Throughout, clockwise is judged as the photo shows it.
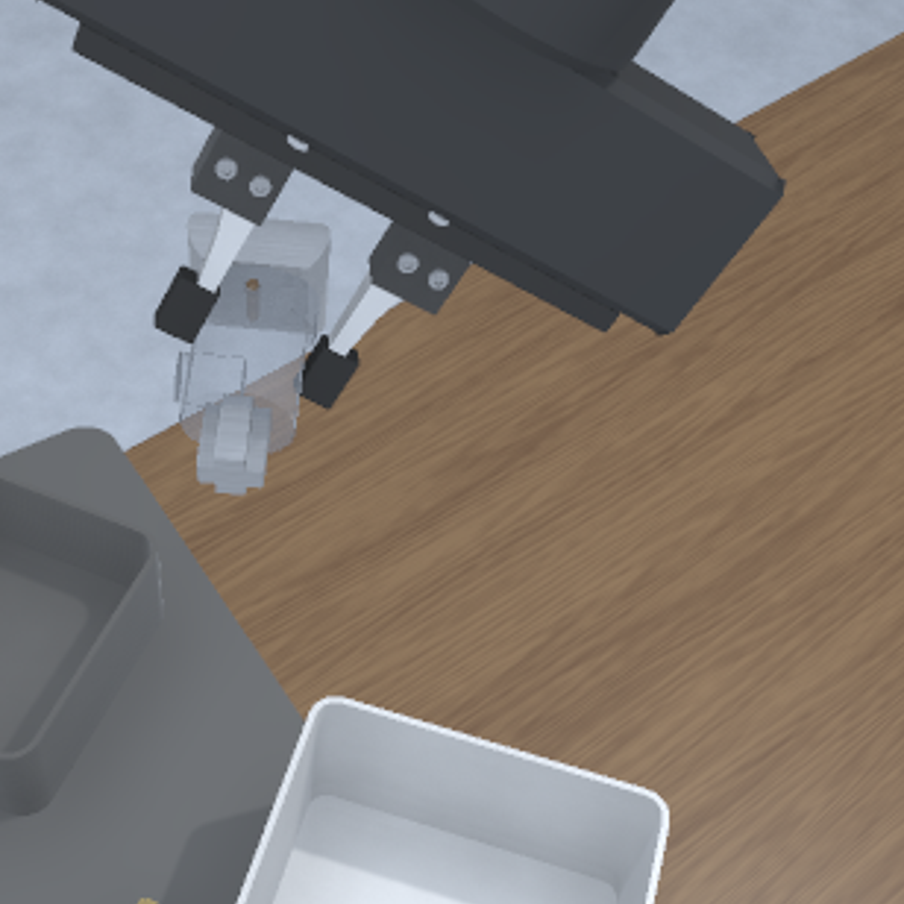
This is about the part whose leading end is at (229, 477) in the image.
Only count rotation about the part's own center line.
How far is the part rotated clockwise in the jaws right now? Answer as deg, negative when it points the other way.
-26

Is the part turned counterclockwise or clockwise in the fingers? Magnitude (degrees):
26 degrees counterclockwise
